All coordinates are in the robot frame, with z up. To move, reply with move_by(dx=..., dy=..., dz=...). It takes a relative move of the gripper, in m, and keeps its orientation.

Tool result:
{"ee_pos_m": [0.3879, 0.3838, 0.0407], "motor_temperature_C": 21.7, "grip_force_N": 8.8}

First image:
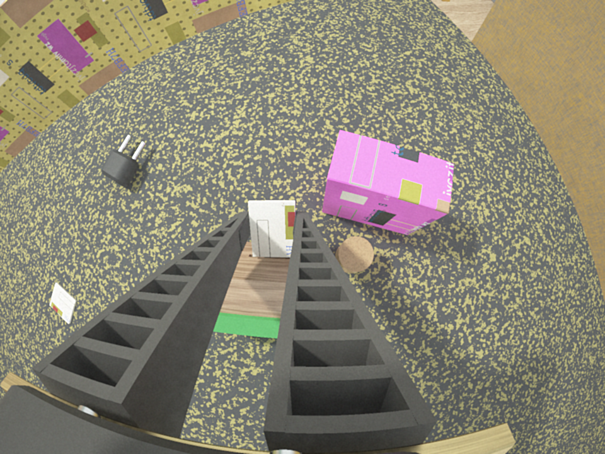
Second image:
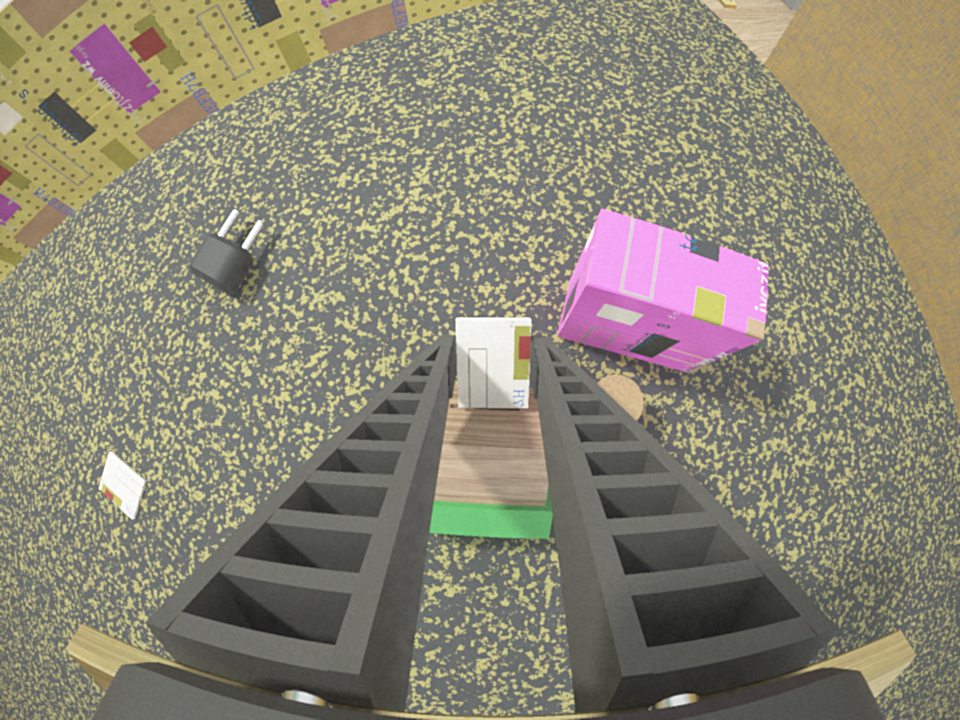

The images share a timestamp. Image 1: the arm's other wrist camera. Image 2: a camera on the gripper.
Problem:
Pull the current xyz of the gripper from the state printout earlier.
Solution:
[0.3879, 0.3838, 0.0407]
